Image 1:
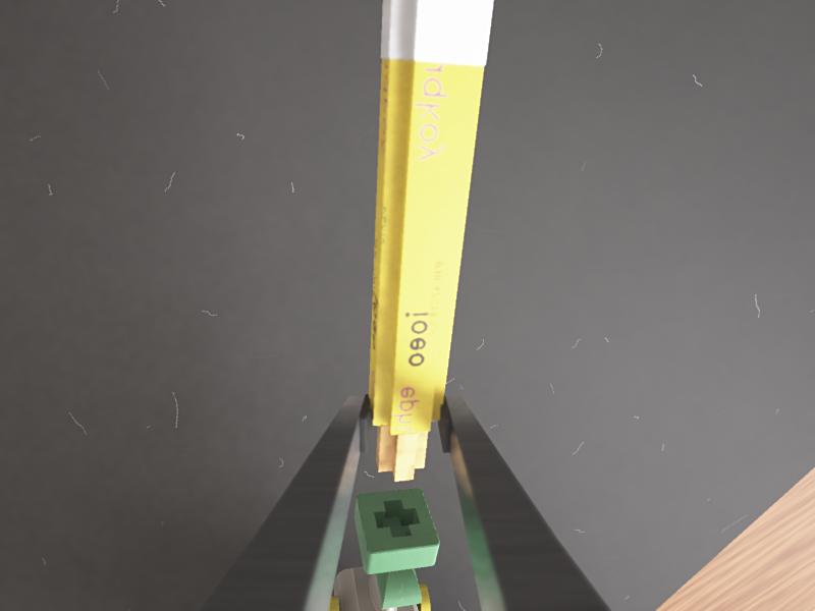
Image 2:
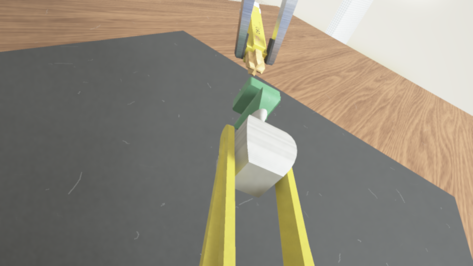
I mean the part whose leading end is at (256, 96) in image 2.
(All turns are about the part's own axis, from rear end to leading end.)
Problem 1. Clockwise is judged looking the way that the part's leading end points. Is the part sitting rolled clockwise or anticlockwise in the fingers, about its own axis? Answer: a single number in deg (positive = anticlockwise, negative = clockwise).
-3
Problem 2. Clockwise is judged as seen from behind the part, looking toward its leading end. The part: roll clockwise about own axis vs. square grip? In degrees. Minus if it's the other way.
3
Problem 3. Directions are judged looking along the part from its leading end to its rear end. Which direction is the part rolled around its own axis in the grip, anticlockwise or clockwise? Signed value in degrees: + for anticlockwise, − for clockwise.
3
